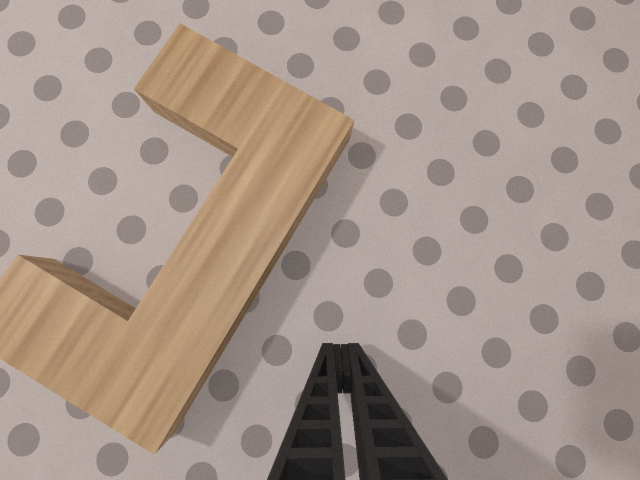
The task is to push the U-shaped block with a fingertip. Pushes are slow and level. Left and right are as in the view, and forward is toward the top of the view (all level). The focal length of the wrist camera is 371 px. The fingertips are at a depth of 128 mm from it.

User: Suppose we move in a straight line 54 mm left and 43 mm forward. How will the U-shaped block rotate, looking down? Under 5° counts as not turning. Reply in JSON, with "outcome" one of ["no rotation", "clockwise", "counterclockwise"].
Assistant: {"outcome": "no rotation"}
